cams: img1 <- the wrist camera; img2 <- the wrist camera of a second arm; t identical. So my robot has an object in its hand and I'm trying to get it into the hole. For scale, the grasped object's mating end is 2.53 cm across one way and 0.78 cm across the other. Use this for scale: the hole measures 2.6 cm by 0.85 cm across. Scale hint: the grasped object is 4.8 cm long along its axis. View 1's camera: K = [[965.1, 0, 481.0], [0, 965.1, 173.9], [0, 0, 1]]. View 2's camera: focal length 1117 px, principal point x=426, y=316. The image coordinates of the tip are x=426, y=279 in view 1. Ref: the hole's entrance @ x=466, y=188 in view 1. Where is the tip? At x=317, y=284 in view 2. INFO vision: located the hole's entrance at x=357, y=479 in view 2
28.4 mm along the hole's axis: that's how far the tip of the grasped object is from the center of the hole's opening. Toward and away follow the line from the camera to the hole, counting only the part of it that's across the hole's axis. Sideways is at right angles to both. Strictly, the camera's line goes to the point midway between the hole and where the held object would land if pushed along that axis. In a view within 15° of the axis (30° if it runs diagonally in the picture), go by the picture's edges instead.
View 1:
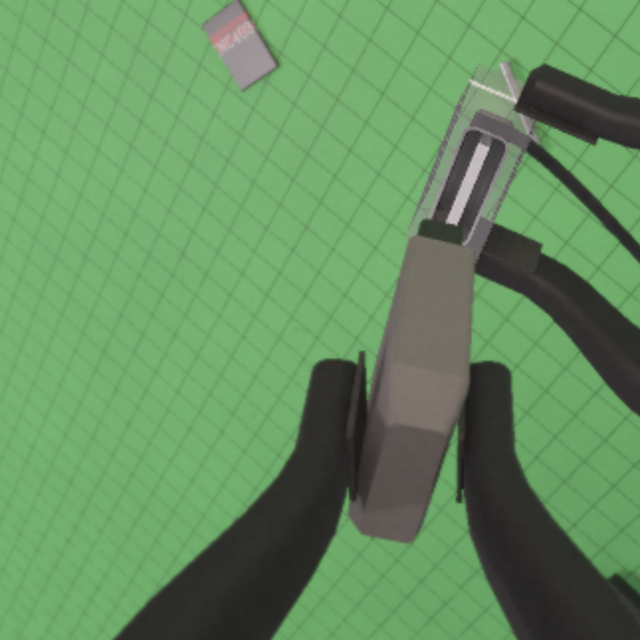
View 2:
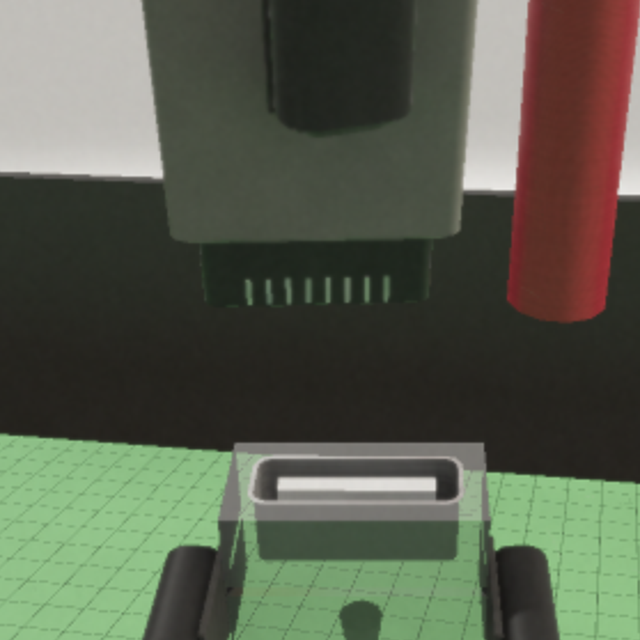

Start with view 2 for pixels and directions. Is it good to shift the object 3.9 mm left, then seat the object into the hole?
No. That move goes the wrong way. Swing the object's tail end 9.5° away from the camera, pivoting on its tip. Twist it 5.3° clockwise, as seen from its tail end. Shift the object 3.9 mm right. Then slide it straight in.

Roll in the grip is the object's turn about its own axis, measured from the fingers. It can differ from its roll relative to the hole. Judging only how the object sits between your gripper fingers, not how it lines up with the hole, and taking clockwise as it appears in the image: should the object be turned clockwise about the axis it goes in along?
No

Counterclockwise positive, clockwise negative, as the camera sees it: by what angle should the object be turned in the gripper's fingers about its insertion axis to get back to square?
13.2°

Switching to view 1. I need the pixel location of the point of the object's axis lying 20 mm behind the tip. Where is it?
x=418, y=351

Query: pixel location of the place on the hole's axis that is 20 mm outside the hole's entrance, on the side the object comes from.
x=444, y=238

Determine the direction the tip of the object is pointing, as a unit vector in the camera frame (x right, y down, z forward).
[0.02, -0.48, 0.88]

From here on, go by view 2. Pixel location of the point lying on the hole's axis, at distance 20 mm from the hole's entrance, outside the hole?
x=353, y=346

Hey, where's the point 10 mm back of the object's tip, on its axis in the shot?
x=316, y=212

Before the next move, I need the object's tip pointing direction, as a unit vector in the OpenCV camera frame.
[-0.05, 0.77, 0.64]

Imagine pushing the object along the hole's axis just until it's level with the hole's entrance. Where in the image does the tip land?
x=326, y=479

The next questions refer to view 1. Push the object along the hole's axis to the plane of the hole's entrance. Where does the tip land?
x=459, y=203

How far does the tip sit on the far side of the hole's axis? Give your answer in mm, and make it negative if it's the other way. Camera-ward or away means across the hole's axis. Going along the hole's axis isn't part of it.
+3.9

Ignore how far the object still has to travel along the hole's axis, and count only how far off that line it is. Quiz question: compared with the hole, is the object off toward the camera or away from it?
Away from it
